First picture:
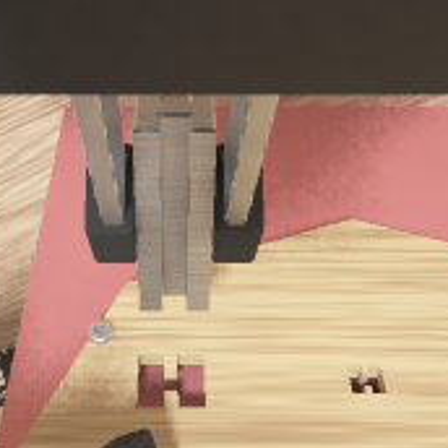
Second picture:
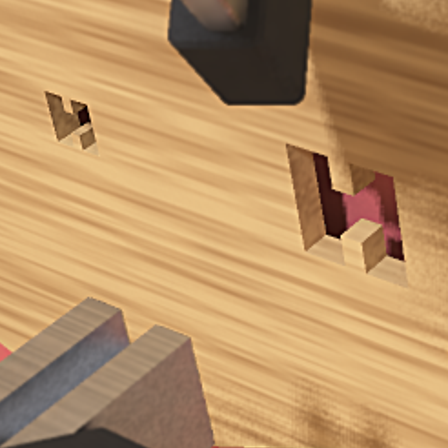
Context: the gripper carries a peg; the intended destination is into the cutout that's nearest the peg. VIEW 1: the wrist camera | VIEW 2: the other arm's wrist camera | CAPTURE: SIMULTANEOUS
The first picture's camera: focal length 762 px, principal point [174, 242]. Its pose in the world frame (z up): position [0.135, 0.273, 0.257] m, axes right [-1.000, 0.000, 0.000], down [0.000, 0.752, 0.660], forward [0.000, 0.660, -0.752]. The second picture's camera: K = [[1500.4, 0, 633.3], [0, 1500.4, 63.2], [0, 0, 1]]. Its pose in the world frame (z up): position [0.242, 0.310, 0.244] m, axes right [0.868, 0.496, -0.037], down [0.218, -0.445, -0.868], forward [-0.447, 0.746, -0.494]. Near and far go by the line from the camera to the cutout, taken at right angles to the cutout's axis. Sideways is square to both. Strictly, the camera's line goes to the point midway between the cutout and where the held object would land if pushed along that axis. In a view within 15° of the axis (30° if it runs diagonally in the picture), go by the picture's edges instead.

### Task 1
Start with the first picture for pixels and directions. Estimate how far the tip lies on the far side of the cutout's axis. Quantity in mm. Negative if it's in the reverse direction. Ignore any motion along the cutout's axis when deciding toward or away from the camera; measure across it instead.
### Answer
0.3
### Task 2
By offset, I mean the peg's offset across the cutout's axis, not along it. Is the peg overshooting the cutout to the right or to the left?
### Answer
right
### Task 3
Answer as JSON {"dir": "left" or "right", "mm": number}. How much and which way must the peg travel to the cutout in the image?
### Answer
{"dir": "left", "mm": 0.9}
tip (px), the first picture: [174, 289]
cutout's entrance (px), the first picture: [170, 379]
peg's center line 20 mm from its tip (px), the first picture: [174, 216]
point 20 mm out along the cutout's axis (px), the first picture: [170, 323]
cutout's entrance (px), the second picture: [347, 216]
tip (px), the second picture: [156, 366]
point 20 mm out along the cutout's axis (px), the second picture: [231, 310]
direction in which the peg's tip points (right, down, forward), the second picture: [0.50, -0.45, 0.74]
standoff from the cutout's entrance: 30.5 mm
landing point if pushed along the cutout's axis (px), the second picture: [341, 216]
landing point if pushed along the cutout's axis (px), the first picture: [174, 378]
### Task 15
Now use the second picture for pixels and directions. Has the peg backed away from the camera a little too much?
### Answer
Yes
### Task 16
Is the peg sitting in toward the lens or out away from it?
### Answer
out
